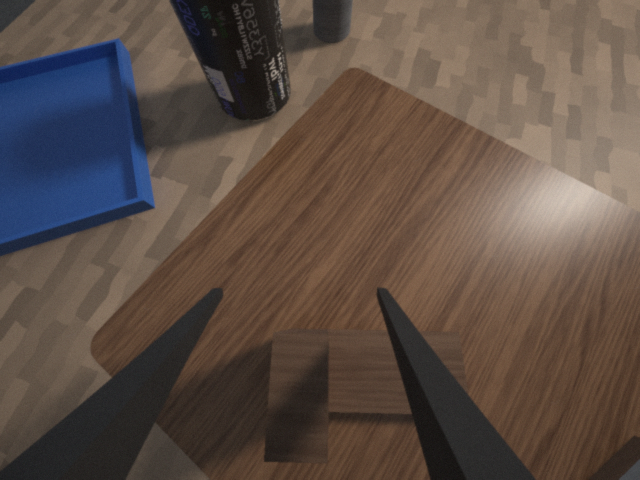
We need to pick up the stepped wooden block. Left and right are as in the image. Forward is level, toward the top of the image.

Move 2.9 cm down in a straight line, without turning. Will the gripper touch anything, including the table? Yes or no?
No
